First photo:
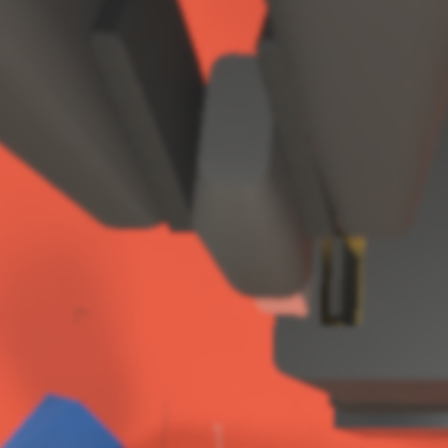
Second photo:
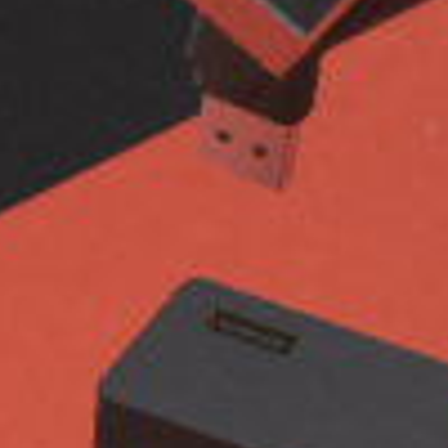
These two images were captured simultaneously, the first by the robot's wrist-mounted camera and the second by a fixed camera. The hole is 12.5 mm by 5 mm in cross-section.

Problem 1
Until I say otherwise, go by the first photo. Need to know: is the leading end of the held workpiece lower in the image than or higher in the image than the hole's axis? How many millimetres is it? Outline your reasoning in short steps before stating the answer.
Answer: Tip at (289, 253), hole at (342, 274)
Gap along the axis ≈ 25.1 mm
Pushed straight in, it lands at (341, 300)
Its miss has a component of 25.8 px toward the bottom of the picture
Scale that way ≈ 8.15 px/mm
Offset = 25.8 / 8.15 = 3.2 mm
Answer: 3.2 mm lower
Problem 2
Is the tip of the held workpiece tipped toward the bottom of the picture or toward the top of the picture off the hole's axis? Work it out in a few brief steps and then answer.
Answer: Tip at (289, 253)
30 mm back along its center line: (243, 130)
If it were straight, that would be at (181, 154)
The difference has a component of 25.6 px toward the top of the picture
At about 14.14 px/mm, that's 25.6 / 14.14 = 1.8 mm
Its back end leans asin(1.8 / 30) = 3° that way, so its tip points toward the bottom of the picture
Answer: Down
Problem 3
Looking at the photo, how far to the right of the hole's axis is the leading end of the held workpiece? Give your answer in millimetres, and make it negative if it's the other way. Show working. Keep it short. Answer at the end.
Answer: Tip at (289, 253), hole at (342, 274)
Gap along the axis ≈ 25.1 mm
Pushed straight in, it lands at (341, 300)
Its miss has a component of 0.1 px to the left
Scale that way ≈ 8.33 px/mm
Offset = 0.1 / 8.33 = 0.0 mm
Answer: 0.0
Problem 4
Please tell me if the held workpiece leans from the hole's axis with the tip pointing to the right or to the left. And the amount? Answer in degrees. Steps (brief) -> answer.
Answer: Tip at (289, 253)
30 mm back along its center line: (243, 130)
If it were straight, that would be at (181, 154)
The difference has a component of 58.9 px to the right
At about 14.86 px/mm, that's 58.9 / 14.86 = 4.0 mm
Its back end leans asin(4.0 / 30) = 8° that way, so its tip points to the left
Answer: 8 degrees left
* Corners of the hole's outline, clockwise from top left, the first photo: (323, 224), (364, 224), (361, 325), (319, 325)
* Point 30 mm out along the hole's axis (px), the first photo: (278, 208)
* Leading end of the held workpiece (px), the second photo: (245, 167)
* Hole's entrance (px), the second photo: (250, 332)
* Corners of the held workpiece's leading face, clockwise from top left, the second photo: (212, 140), (295, 175), (279, 195), (196, 159)
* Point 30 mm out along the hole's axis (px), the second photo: (271, 143)
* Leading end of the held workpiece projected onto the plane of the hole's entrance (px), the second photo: (228, 324)
